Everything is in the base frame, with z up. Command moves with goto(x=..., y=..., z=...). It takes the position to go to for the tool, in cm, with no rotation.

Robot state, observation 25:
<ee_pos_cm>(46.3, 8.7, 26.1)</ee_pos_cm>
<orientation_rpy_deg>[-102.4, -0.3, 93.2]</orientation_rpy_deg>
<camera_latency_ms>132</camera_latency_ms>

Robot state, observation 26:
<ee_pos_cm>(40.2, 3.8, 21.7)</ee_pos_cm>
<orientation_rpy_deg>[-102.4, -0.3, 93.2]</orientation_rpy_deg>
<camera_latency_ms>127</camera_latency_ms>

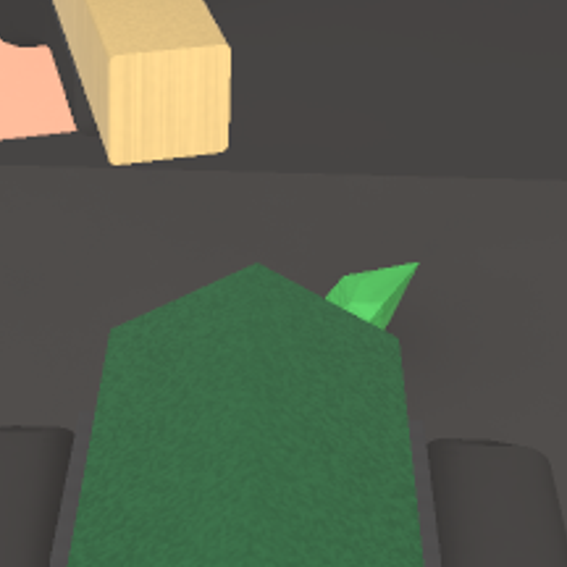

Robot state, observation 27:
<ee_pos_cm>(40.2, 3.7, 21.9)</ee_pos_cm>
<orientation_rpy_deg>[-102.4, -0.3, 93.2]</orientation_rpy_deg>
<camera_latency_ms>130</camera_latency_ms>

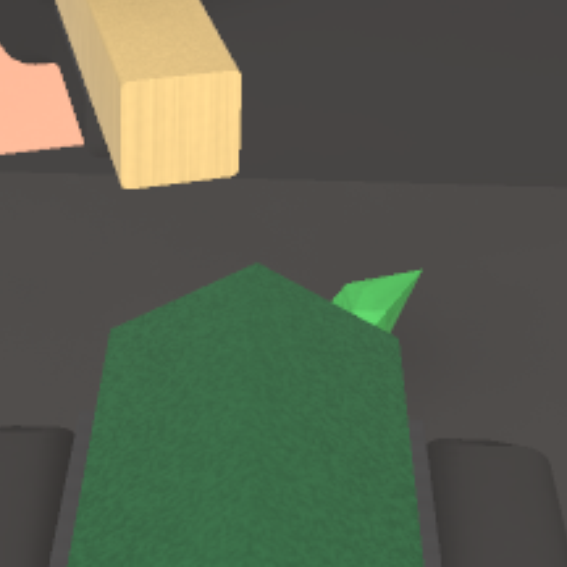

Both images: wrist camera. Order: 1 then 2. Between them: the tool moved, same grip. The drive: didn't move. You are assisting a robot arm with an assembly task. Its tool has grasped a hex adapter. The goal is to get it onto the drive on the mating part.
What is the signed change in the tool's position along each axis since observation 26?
(0.0, -0.1, 0.2)
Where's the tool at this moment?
(40.2, 3.7, 21.9)
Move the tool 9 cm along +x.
goto(x=49.2, y=3.7, z=21.9)
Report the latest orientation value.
[-102.4, -0.3, 93.2]
